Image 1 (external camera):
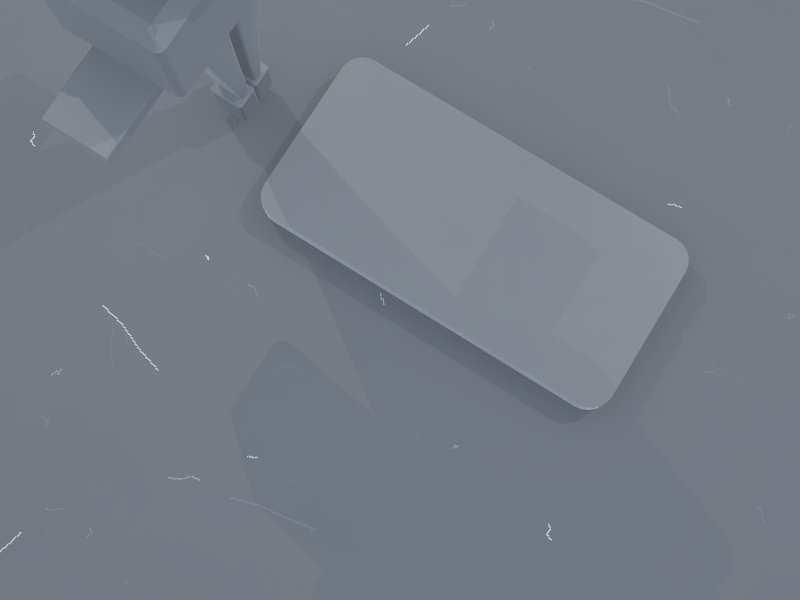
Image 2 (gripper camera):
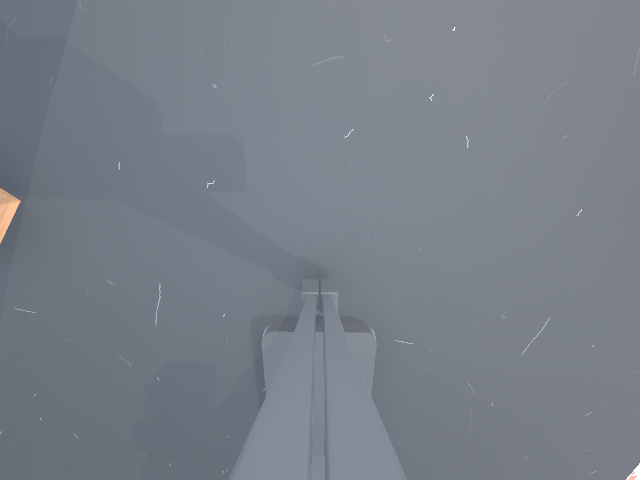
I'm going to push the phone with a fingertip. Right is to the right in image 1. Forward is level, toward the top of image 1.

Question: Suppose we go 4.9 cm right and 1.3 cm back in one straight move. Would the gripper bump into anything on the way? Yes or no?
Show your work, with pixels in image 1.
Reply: Path of the gripper's tip: [244, 92] to [371, 123]
Height above the table: 0.5 cm to 0.5 cm
After 2.2 cm, a finger hits the phone at [312, 117].
Answer: Yes
